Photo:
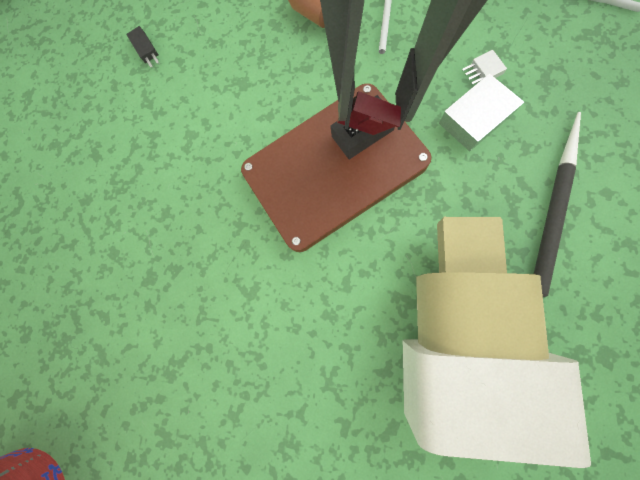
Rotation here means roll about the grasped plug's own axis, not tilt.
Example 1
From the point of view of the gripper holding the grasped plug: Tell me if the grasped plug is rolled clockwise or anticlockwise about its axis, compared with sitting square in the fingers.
clockwise
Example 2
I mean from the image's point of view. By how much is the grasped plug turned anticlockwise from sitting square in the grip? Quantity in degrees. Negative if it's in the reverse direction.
-15
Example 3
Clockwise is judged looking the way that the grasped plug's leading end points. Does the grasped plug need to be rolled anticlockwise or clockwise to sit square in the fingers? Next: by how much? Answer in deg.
15° anticlockwise
